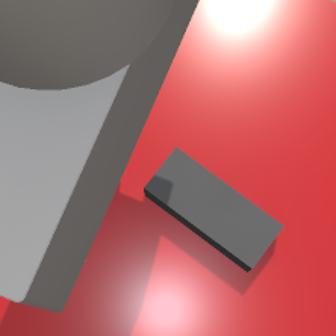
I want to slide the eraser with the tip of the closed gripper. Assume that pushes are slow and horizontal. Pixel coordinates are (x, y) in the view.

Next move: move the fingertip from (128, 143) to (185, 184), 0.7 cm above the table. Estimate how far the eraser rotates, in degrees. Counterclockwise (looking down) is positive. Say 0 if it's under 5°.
0
